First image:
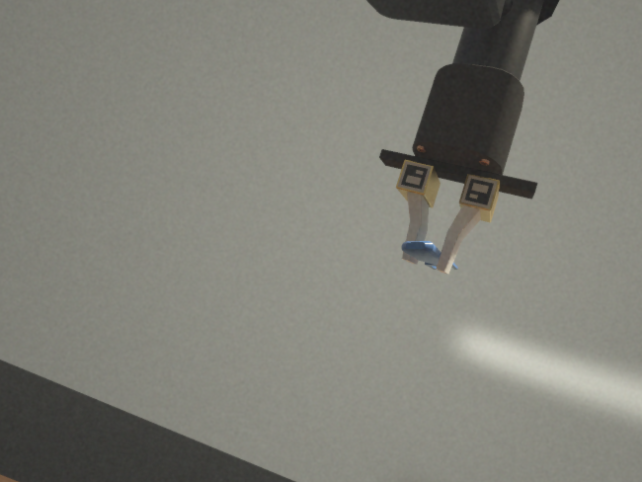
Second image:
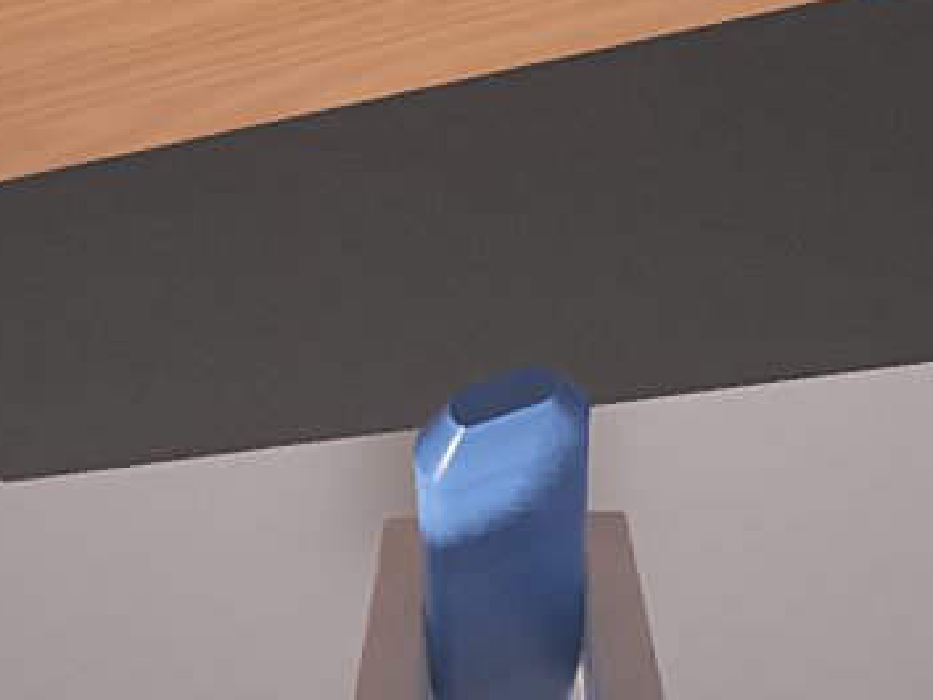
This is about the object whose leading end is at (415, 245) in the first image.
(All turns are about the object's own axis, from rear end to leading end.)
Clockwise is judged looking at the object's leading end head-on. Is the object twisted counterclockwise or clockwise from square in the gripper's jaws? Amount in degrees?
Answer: Counterclockwise, 17°

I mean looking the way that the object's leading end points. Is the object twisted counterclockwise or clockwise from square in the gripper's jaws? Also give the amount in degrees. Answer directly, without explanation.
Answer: Clockwise, 17°

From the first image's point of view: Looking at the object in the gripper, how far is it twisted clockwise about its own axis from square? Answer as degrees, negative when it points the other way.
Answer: -17

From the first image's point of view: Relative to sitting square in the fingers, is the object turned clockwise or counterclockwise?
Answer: Counterclockwise
